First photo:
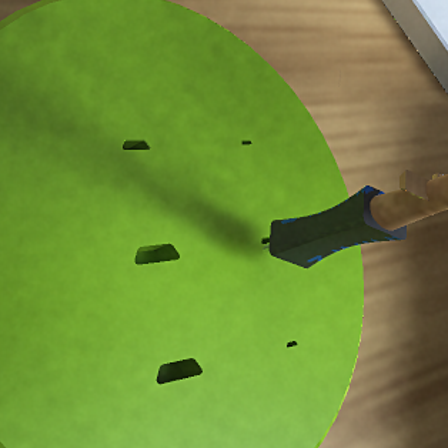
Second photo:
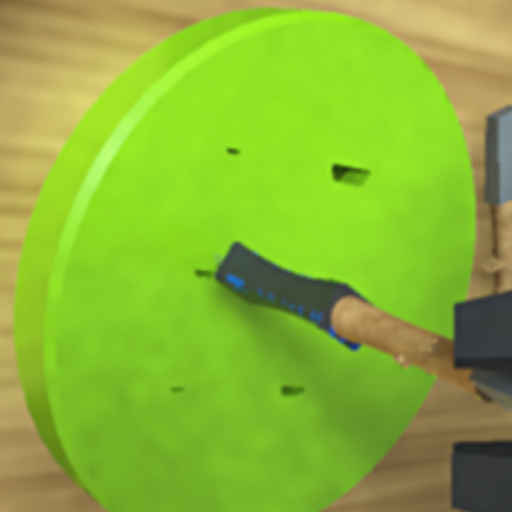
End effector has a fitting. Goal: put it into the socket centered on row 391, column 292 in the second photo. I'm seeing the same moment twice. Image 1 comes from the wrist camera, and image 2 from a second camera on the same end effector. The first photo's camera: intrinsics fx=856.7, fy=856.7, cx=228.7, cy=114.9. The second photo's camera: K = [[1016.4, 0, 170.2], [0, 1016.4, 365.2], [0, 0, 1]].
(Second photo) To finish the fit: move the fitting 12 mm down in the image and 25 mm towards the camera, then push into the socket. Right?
No. That move goes the wrong way. Turn the fitting 22° counterclockwise, as seen from its rear end. Move the fitting 12 mm down in the image and 25 mm away from the camera. Then guide it straight in.
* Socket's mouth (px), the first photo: (136, 144)
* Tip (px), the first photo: (271, 250)
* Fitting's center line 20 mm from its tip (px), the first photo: (361, 220)
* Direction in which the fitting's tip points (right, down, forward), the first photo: [-0.61, 0.33, 0.72]
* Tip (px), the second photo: (222, 264)
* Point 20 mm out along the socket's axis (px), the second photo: (386, 442)
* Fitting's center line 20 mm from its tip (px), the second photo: (322, 306)
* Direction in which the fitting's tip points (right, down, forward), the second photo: [-0.56, -0.33, 0.76]
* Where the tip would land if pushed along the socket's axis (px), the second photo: (215, 261)
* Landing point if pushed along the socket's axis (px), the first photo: (265, 253)
